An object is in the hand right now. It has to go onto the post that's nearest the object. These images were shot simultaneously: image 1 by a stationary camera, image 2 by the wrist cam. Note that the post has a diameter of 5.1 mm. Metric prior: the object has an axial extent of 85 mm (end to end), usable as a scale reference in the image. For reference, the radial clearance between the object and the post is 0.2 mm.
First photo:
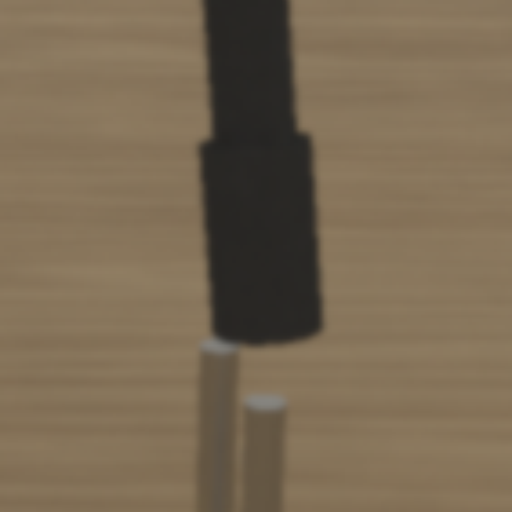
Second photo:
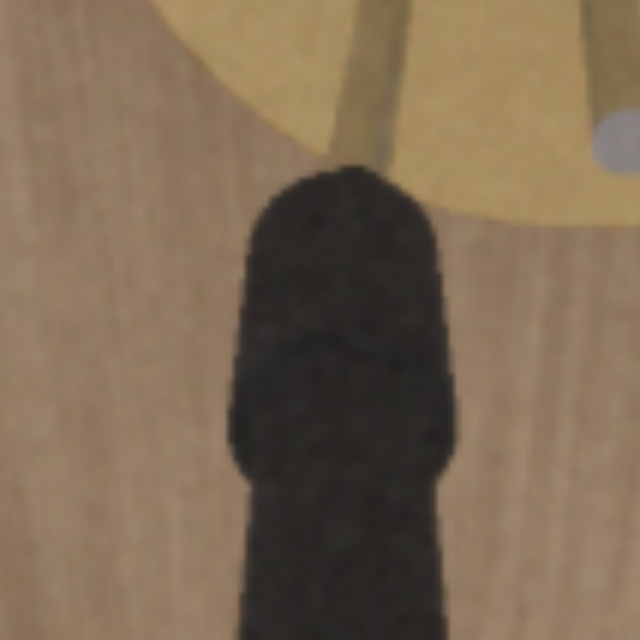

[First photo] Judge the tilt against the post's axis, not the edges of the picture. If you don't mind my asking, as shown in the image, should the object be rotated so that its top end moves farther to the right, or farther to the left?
Its top end should move 6° farther to the right.
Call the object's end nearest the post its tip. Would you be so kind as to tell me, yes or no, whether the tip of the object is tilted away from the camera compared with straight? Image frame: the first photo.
No
